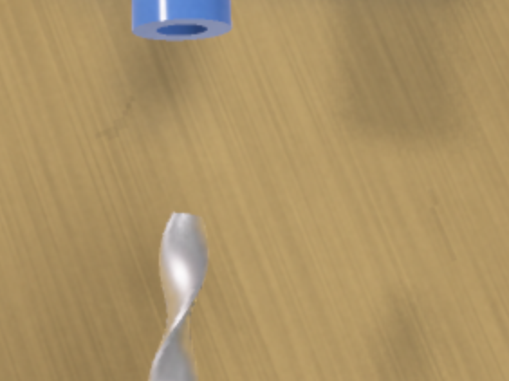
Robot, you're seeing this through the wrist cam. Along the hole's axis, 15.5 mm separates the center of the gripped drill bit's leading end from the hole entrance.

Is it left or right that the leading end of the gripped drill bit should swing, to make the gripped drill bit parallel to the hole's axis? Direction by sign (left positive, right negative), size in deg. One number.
7
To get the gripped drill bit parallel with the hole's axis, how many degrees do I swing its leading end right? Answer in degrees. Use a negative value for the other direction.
-7
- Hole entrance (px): x=182, y=29
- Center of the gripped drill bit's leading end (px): x=187, y=215
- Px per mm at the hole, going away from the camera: 2.5
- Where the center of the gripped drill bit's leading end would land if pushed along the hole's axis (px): x=181, y=32
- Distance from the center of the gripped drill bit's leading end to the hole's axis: 0.8 mm
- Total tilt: 7°
